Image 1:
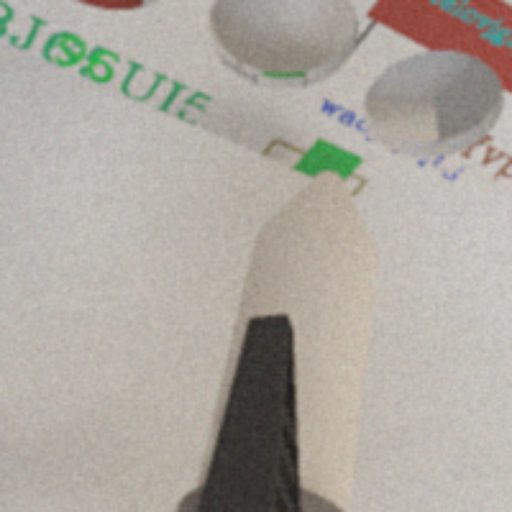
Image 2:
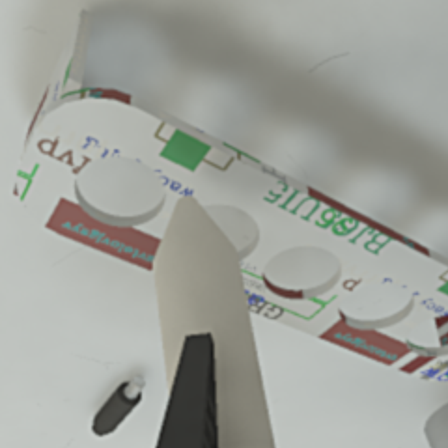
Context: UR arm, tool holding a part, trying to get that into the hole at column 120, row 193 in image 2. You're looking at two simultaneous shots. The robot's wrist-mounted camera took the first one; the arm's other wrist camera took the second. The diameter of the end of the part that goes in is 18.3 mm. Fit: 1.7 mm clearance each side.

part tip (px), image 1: [329, 183]
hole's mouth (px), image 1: [433, 107]
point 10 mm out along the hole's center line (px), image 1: [438, 153]
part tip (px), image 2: [186, 202]
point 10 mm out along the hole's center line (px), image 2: [117, 223]
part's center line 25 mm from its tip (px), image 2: [201, 296]
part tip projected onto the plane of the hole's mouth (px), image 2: [187, 172]
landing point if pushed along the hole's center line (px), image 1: [327, 137]
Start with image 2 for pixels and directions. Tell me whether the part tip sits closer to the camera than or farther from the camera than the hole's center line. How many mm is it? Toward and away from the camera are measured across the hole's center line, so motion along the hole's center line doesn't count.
8 mm closer
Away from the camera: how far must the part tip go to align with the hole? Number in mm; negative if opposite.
8
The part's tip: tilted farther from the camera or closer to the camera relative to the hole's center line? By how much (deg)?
5 deg closer
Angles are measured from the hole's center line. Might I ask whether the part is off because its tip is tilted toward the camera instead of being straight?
Yes
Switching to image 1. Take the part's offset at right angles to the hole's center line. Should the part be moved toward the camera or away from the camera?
toward the camera
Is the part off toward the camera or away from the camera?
away from the camera
